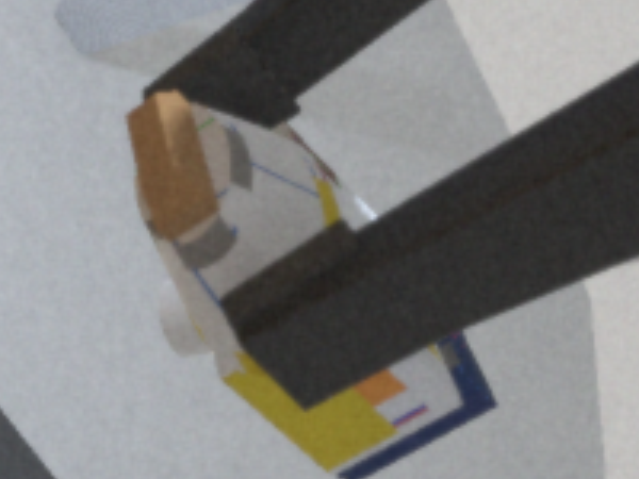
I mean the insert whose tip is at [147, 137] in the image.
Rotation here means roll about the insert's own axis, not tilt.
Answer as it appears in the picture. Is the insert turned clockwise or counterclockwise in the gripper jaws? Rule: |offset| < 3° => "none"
clockwise

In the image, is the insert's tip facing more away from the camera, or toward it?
toward
